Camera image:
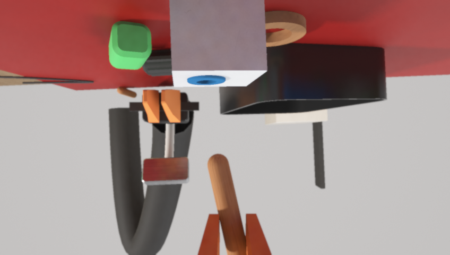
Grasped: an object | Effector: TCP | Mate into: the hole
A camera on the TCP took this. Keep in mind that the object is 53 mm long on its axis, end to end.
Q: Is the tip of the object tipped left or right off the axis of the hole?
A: Left
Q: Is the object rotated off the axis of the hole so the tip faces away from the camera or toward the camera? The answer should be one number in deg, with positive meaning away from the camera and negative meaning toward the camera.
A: 0
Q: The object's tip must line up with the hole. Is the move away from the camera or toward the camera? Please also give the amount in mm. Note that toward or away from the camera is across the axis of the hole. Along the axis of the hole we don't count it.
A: Can't tell exactly from this view: somewhere between 9.0 mm away and 21.0 mm away. A closer look or another angle would help.
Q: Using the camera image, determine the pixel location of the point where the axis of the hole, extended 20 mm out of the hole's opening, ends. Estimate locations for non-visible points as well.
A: [208, 120]
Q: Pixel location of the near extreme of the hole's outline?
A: [206, 80]
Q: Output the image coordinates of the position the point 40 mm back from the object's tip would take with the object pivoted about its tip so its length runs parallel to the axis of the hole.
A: [219, 237]
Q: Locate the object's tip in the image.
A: [215, 154]
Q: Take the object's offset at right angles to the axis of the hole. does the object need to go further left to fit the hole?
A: yes
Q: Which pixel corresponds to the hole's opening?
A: [206, 82]
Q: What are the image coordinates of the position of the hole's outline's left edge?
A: [196, 82]
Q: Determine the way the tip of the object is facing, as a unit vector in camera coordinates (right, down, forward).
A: [-0.22, -0.98, 0.01]
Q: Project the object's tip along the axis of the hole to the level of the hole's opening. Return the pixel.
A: [212, 77]
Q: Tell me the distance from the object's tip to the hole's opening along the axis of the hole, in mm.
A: 37.0 mm
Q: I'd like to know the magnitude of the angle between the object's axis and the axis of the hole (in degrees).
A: 10°
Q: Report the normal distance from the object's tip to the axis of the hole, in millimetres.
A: 11.3 mm
